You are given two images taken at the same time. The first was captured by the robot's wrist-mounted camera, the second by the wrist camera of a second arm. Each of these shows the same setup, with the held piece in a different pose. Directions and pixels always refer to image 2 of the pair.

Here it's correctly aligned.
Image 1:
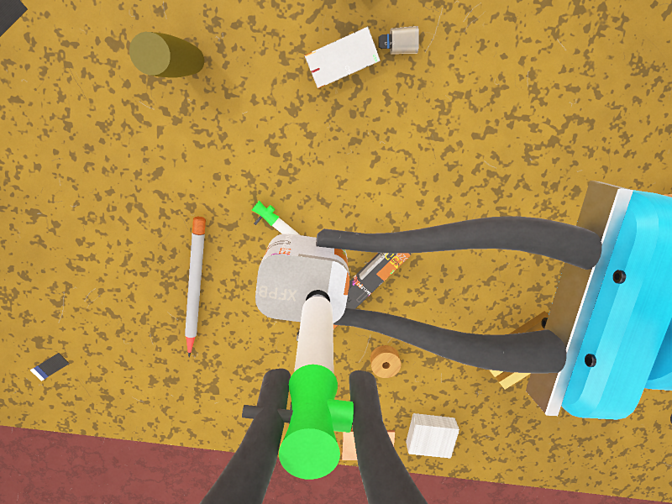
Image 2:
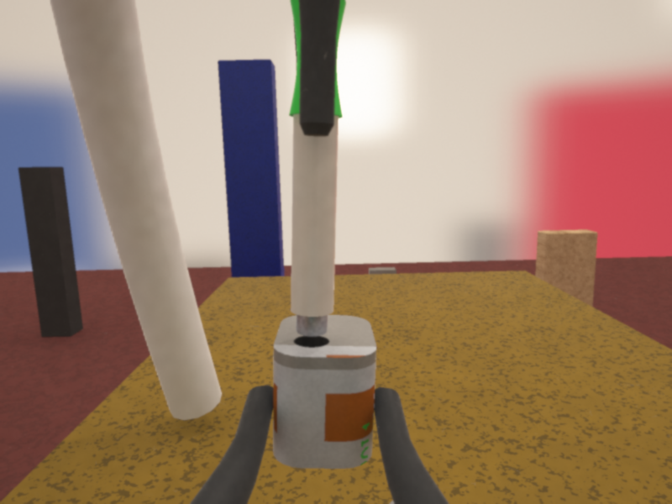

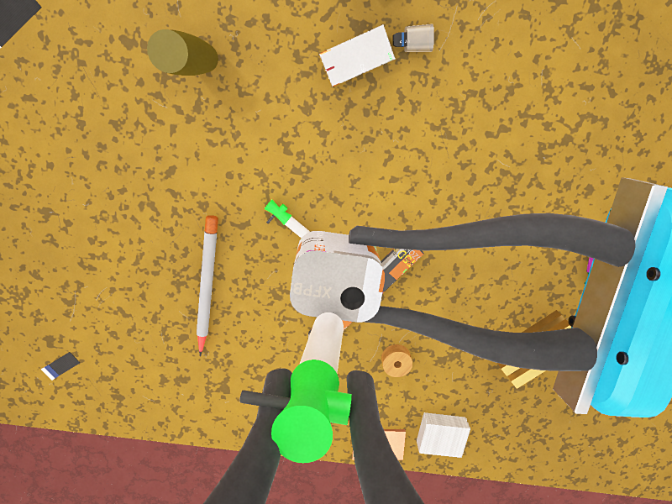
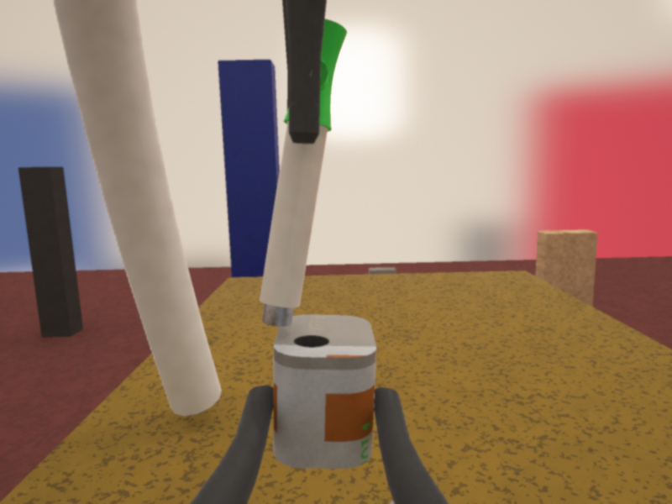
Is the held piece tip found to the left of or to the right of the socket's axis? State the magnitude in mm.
Left, 8.3 mm

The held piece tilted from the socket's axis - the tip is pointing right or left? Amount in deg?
Left, 8°
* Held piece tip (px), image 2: (276,323)
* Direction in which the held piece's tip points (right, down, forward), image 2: [-0.16, 0.98, 0.06]

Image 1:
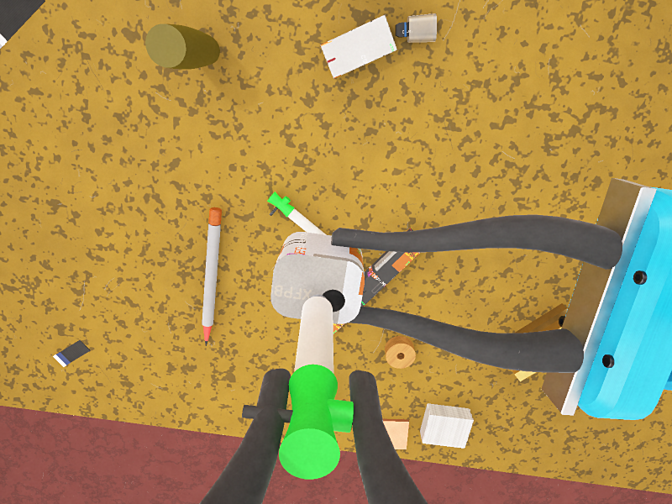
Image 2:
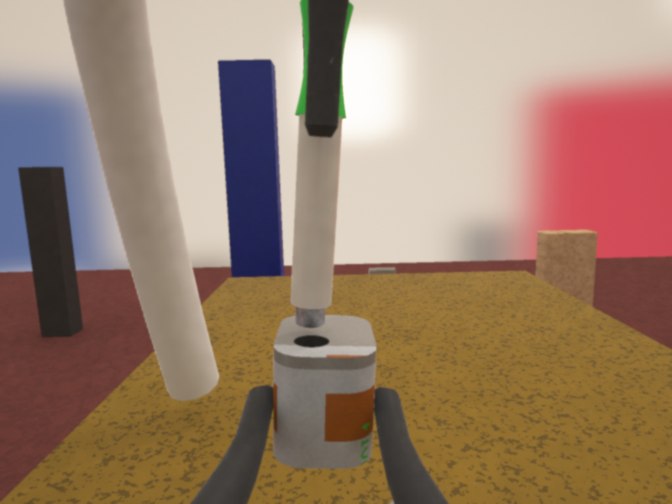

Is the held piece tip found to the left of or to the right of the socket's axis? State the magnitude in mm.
Left, 0.5 mm

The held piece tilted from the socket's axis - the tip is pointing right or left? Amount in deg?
Left, 2°
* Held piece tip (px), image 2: (309,322)
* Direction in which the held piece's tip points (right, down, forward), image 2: [-0.06, 0.98, 0.19]
